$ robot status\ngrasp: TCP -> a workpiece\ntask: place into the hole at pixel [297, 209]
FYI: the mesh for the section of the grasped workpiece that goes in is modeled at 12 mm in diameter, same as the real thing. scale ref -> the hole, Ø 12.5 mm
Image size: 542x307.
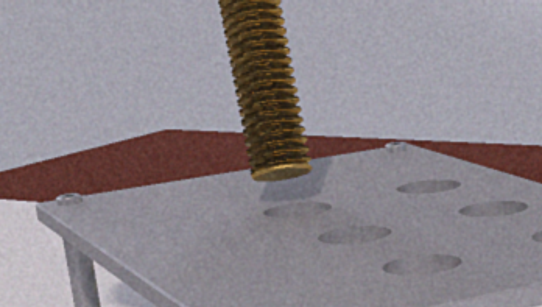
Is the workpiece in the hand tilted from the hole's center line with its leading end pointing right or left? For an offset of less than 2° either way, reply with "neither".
right
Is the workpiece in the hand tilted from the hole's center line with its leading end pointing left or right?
right
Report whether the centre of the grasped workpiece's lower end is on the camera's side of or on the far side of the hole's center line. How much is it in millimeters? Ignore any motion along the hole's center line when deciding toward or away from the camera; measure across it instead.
far side, 9.8 mm
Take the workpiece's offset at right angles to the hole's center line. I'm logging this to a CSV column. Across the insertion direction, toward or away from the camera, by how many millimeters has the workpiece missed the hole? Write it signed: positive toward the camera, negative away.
-9.8
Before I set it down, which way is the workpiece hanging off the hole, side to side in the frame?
Left
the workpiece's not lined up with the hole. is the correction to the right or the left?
to the right
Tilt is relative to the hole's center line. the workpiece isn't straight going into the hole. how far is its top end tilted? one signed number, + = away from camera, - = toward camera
+21°
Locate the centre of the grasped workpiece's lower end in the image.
[282, 175]
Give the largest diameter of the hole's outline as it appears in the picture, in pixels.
69 px
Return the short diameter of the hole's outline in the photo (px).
14 px
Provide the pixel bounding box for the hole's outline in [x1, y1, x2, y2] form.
[263, 202, 331, 217]
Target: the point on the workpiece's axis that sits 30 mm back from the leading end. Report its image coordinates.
[253, 20]
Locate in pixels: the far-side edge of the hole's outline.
[296, 202]
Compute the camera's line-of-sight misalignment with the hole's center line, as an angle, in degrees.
78°
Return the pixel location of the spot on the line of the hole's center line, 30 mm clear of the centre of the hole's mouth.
[277, 45]
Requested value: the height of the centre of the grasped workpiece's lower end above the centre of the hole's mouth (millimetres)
4.9 mm
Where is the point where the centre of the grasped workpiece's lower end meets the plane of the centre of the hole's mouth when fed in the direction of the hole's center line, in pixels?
[285, 200]
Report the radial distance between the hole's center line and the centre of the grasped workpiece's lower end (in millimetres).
10.0 mm
